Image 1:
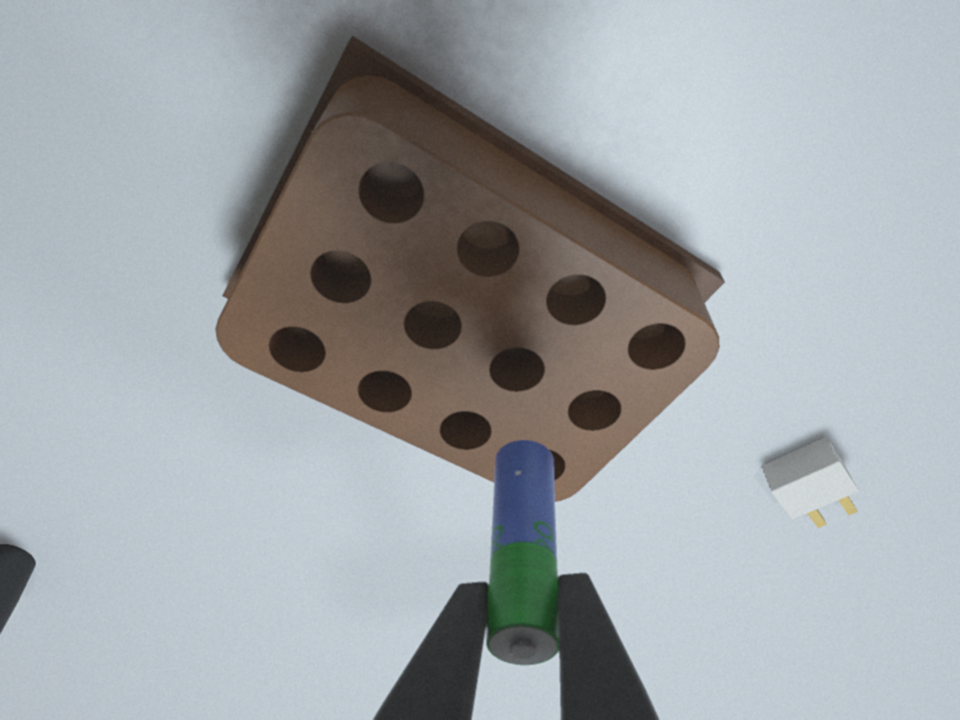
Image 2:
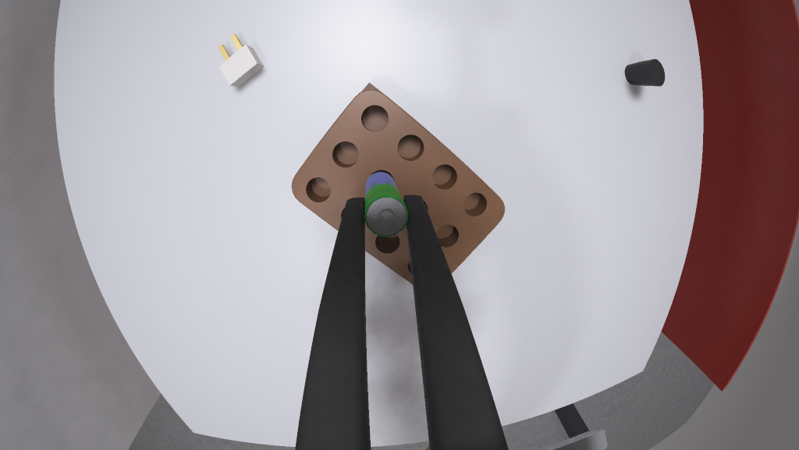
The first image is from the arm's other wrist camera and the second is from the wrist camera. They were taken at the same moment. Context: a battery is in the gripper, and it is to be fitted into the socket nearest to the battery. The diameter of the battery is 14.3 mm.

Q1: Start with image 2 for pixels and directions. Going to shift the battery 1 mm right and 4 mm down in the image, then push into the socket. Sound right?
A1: No. Swing the battery's back end 2.2° left, pivoting on its tip. Then make that move, and guide it straight in.
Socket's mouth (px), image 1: [517, 370]
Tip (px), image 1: [524, 460]
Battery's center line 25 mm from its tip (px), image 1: [523, 541]
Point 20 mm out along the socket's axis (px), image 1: [519, 417]
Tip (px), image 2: [380, 186]
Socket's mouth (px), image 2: [381, 182]
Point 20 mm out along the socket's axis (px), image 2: [381, 190]
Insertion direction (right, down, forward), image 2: [-0.06, -0.33, 0.94]
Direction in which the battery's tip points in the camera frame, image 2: [-0.10, -0.32, 0.94]
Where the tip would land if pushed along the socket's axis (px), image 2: [380, 175]
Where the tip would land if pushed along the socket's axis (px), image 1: [520, 382]

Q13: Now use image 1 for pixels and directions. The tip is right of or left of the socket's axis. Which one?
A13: Right
